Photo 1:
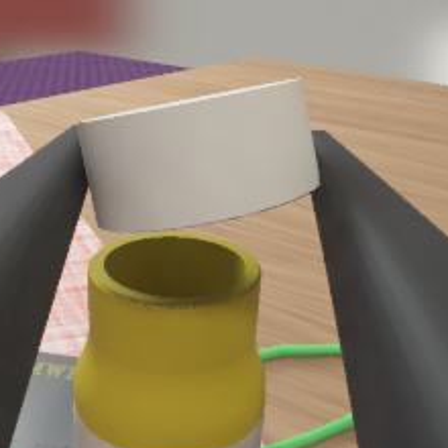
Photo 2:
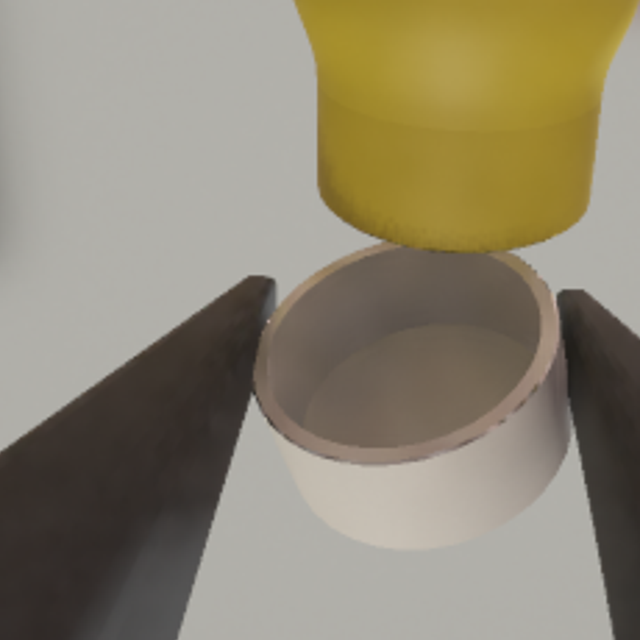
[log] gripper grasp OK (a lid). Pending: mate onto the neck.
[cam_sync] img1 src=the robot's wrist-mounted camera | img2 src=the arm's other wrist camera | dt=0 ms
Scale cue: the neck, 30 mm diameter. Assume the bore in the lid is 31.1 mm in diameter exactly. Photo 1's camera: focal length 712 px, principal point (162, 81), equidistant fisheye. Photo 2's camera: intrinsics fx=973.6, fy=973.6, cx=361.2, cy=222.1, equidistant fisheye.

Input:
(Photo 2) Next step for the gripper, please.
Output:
Swing the lid's back end 13° left and 11° to the near side, pivoting on its leading end. Move the lid 5.0 mm right and 7.9 mm to the far side. Then push it straight on.
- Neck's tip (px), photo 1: (175, 264)
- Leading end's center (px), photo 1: (208, 203)
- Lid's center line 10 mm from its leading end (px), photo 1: (196, 140)
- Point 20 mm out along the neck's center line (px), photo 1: (179, 153)
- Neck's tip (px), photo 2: (454, 189)
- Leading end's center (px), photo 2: (401, 336)
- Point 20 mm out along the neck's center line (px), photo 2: (444, 339)
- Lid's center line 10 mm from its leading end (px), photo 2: (419, 395)
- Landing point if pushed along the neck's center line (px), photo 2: (405, 220)
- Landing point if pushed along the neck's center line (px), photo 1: (204, 286)
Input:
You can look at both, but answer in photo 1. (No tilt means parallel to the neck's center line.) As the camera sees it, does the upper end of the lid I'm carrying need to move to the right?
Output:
Yes
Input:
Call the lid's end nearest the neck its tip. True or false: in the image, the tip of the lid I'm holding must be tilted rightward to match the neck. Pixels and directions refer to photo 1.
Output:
False
